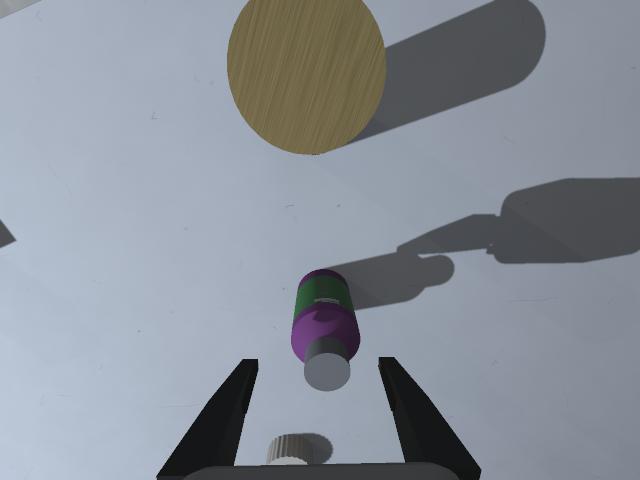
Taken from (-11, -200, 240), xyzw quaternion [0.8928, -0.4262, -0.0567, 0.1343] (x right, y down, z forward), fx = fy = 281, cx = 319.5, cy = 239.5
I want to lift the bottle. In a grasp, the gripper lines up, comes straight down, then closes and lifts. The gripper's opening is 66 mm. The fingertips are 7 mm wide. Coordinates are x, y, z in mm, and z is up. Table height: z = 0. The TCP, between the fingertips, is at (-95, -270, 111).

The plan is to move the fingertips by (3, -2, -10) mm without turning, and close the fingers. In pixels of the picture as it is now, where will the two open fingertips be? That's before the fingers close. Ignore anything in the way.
(267, 348) and (380, 346)

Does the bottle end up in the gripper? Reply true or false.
false

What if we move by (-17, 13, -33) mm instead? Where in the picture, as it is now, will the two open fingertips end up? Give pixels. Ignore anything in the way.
(238, 335) and (337, 333)

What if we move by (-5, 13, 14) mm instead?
(226, 377) and (358, 375)
